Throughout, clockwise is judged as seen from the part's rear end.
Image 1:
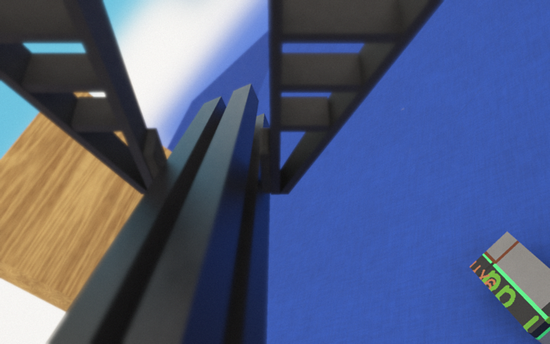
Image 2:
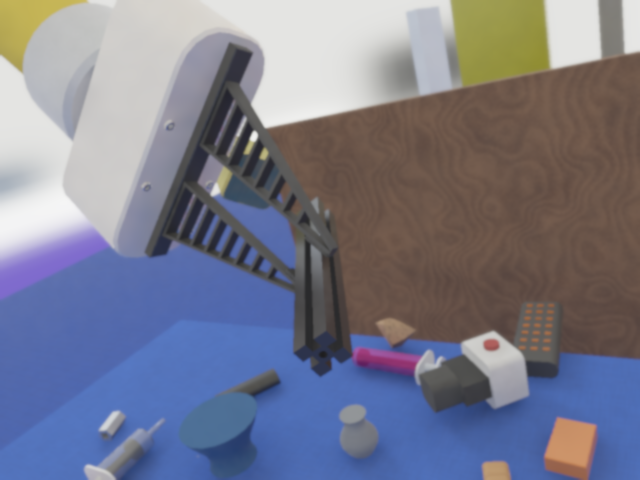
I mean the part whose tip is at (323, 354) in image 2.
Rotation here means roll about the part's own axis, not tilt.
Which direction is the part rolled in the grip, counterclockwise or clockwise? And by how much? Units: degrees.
22.9 deg counterclockwise
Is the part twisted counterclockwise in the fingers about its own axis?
Yes
